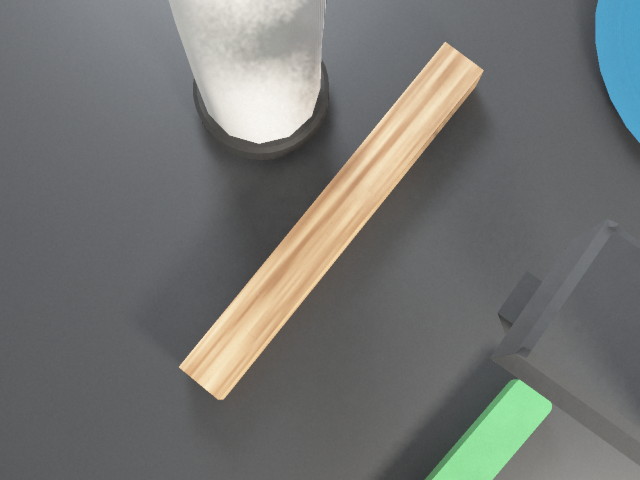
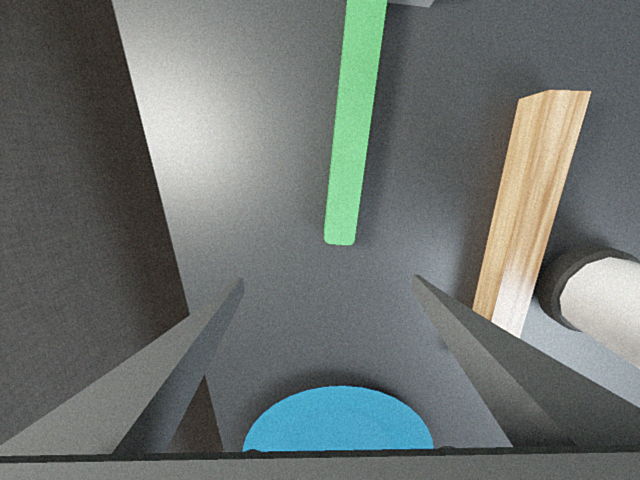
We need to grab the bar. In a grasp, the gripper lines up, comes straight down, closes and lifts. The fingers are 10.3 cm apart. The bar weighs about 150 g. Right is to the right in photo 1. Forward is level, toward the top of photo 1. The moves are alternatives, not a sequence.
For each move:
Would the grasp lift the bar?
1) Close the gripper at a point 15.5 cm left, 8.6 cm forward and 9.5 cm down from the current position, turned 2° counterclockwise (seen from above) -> Yes.
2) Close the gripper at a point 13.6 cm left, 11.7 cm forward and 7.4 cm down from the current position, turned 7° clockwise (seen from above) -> Yes.
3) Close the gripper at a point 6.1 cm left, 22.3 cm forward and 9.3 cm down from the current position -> Yes.
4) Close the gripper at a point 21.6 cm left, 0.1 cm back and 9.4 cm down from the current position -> No.
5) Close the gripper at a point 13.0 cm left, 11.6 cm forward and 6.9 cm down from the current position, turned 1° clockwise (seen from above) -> No.
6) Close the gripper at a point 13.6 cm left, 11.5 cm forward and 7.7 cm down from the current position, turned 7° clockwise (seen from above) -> Yes.
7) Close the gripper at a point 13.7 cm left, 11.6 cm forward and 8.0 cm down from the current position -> Yes.
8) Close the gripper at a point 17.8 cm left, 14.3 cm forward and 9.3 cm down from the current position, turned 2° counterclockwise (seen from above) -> No.
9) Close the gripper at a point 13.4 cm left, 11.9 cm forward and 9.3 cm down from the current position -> Yes.
